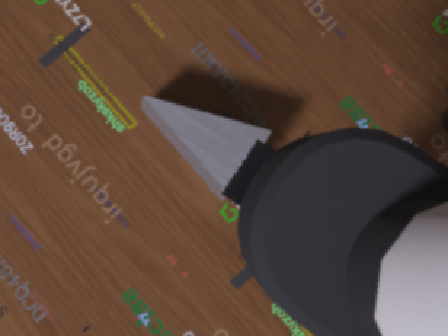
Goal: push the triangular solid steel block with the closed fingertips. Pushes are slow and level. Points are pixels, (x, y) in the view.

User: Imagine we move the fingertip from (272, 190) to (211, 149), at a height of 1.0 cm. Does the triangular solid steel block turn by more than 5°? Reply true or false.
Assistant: false
